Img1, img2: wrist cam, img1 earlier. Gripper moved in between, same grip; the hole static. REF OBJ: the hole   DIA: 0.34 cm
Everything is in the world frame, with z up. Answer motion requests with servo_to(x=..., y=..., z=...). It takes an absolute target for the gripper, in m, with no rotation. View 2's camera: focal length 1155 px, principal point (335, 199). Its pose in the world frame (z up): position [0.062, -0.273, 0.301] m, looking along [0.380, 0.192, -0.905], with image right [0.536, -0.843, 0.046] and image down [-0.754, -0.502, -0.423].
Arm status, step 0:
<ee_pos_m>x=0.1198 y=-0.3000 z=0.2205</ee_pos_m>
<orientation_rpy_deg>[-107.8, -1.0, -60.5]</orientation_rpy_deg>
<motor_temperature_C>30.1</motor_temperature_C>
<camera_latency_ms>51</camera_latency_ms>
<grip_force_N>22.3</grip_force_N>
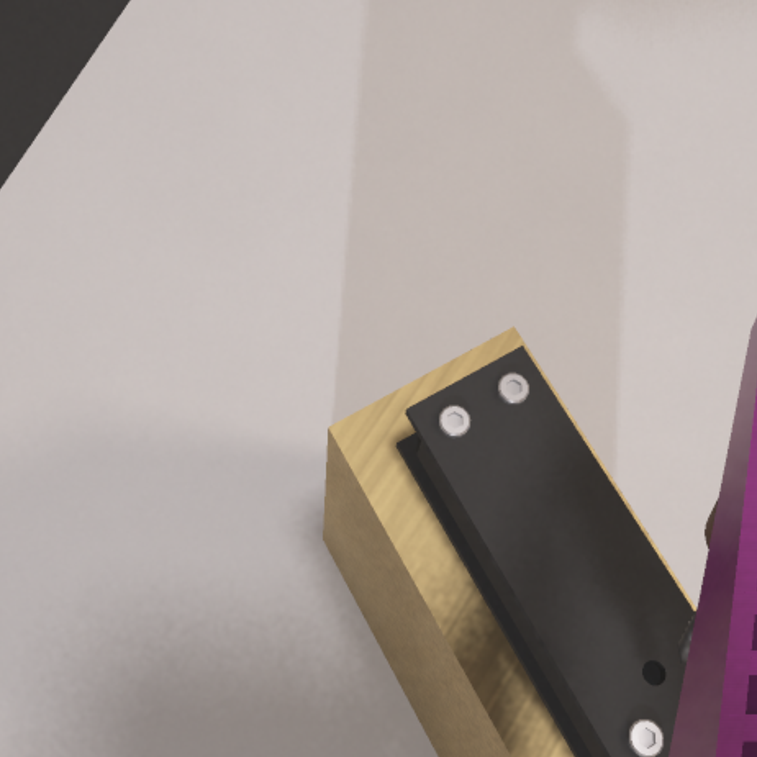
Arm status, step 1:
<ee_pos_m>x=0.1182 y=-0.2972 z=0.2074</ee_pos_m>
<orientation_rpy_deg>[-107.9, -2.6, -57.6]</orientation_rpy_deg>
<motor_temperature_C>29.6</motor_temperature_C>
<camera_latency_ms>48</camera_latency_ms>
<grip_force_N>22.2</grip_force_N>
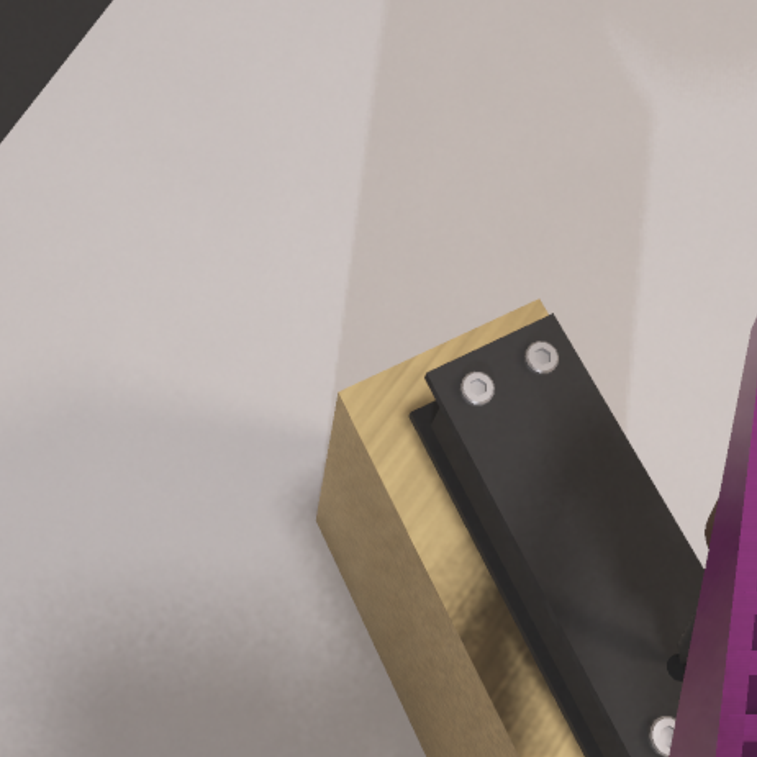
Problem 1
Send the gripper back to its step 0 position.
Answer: servo_to(x=0.1198, y=-0.3000, z=0.2205)

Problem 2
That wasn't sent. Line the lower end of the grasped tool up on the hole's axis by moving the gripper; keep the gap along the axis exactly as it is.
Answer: servo_to(x=0.1177, y=-0.2976, z=0.2074)
